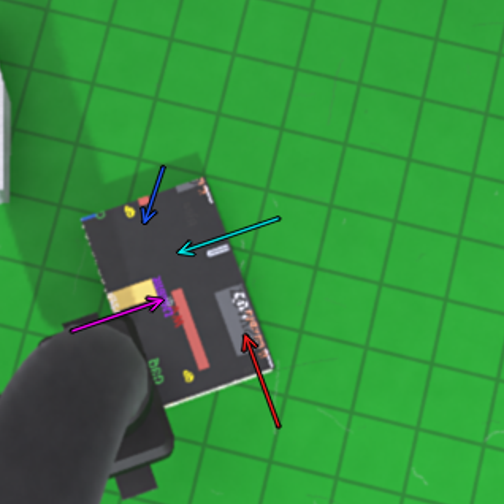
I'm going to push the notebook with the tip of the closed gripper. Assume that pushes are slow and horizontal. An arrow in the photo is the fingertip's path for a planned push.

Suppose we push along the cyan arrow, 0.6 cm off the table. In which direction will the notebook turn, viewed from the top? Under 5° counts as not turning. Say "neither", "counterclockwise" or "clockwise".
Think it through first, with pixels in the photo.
The push goes from (278, 218) to (179, 252).
In the photo, it goes mostly left.
The center of mass is at (177, 294).
The push's line passes above the center of mass.
Pushing left, above the center of mass, turns it counterclockwise.
Answer: counterclockwise
